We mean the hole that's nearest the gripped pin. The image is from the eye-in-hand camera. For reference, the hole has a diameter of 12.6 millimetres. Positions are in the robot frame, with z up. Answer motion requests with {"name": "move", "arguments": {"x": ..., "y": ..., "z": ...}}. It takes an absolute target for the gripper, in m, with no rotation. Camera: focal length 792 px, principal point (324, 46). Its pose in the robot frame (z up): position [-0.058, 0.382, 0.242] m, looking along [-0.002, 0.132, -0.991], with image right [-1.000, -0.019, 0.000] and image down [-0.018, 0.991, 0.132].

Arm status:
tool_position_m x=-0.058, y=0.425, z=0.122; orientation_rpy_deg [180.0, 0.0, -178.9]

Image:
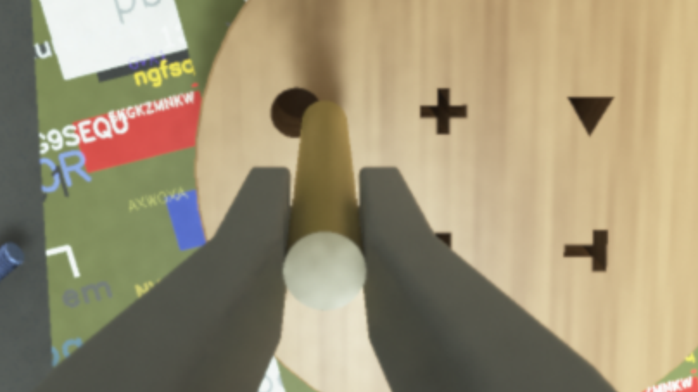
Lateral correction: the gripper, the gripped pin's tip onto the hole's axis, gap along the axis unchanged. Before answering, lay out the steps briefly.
Now at x=-0.058, y=0.425, z=0.122
Move by x=0.007, y=-0.001, z=0.000
x: -0.058 + 0.007 = -0.051
y: 0.425 - 0.001 = 0.424
z: 0.122 + 0.000 = 0.122
Answer: {"name": "move", "arguments": {"x": -0.051, "y": 0.424, "z": 0.122}}

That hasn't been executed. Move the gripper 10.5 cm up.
{"name": "move", "arguments": {"x": -0.058, "y": 0.425, "z": 0.227}}
